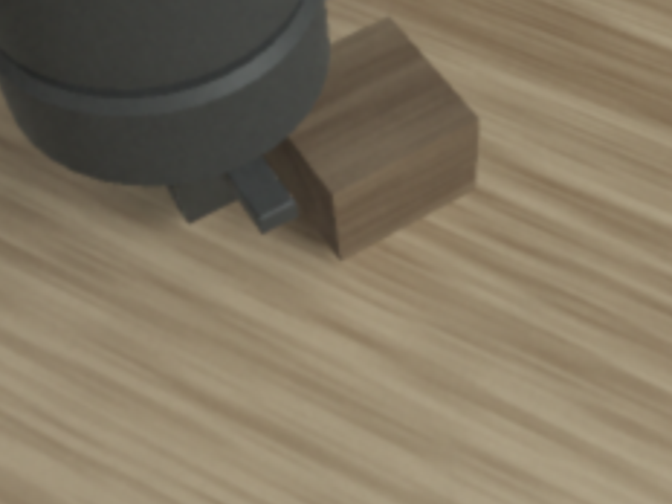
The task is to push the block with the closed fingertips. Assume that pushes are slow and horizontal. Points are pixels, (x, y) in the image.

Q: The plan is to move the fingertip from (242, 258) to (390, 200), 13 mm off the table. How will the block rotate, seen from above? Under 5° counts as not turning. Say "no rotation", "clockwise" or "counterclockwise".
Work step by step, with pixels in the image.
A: In the image, it goes mostly right.
The center of mass is at (365, 137).
The push's line passes below the center of mass.
Pushing right, below the center of mass, turns it counterclockwise.
Answer: counterclockwise
